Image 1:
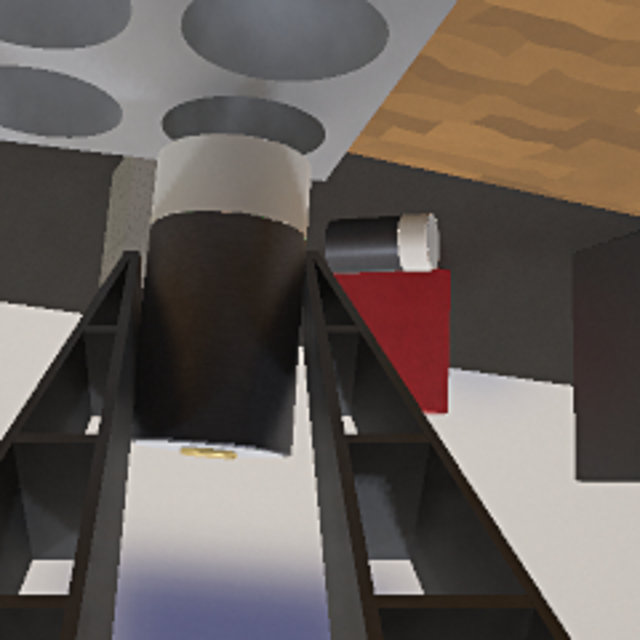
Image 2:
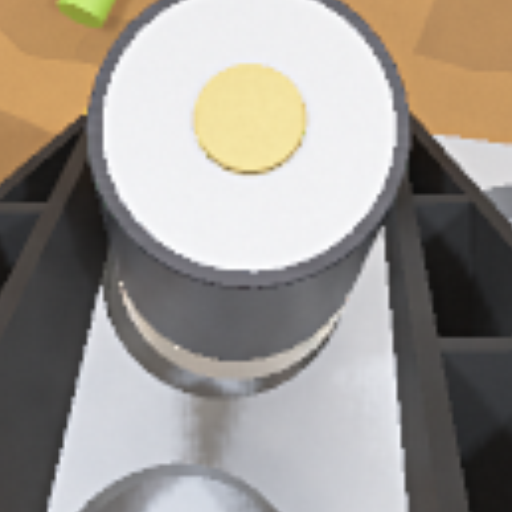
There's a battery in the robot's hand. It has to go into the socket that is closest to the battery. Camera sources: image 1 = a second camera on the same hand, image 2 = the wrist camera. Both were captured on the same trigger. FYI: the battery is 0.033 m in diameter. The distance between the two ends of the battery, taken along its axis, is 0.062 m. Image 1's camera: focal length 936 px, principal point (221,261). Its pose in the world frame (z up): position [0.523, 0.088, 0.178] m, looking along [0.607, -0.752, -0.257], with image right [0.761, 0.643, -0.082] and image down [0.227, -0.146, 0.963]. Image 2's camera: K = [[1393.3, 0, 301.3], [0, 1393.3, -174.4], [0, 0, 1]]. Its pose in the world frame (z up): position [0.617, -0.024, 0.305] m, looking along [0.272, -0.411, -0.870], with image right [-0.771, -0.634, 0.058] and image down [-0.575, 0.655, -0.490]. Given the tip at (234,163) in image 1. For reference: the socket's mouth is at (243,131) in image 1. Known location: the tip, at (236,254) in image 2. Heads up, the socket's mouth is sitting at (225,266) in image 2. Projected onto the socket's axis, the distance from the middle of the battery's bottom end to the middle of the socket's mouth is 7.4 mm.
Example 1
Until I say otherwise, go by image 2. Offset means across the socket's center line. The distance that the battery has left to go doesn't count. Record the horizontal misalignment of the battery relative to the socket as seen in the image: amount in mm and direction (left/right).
1.3 mm right
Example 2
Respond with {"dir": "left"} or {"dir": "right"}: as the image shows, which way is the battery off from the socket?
{"dir": "right"}
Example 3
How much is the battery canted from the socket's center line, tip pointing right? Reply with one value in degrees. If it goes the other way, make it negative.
0
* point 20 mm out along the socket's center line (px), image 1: (236,219)
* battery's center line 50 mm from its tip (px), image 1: (213,394)
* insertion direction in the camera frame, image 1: [0.08, -0.96, 0.26]
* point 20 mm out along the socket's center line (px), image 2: (227,233)
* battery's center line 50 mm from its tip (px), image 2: (246,151)
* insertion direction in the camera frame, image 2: [-0.06, 0.49, 0.87]
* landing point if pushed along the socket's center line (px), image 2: (235,265)
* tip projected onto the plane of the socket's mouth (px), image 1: (237,131)
